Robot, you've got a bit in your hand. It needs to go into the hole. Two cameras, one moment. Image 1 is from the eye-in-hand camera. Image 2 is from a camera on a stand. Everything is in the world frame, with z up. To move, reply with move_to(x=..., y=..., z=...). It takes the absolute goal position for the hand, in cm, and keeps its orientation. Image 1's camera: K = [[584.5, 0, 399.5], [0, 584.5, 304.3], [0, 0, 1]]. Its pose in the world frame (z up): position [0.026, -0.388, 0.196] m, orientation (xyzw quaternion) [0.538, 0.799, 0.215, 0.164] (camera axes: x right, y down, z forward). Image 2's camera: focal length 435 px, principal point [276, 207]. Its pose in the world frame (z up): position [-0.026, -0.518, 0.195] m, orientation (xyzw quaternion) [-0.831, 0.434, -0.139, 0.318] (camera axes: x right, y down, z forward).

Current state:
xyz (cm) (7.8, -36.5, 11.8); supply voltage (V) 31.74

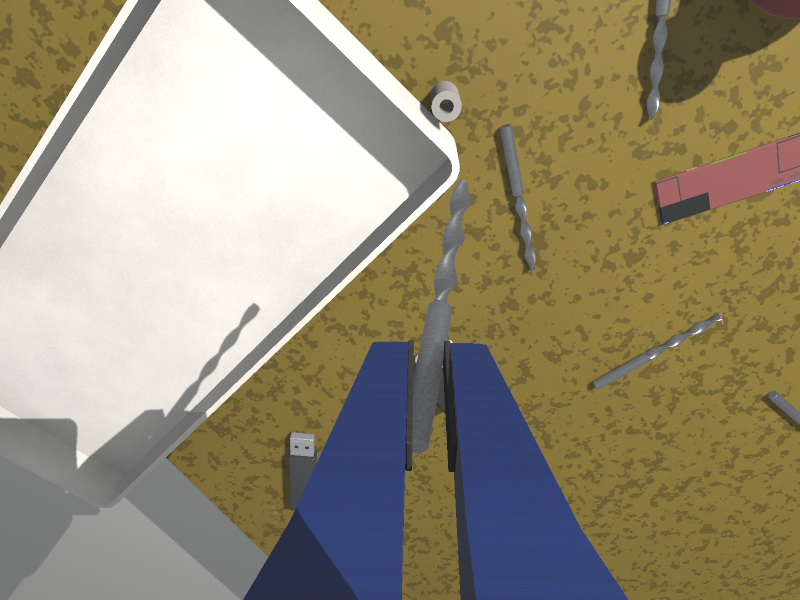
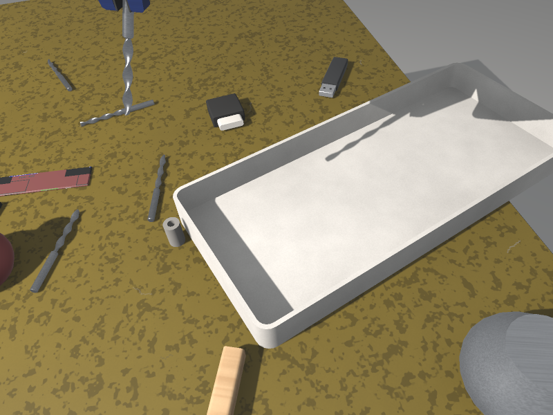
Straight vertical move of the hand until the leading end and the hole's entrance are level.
move_to(x=7.8, y=-36.5, z=3.5)

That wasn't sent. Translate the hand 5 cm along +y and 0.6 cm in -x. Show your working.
Now at (7.8, -36.5, 11.8)
Move by (-0.6, 5.0, 0.0)
x: 7.8 - 0.6 = 7.2
y: -36.5 + 5.0 = -31.5
z: 11.8 + 0.0 = 11.8
Answer: move_to(x=7.2, y=-31.5, z=11.8)
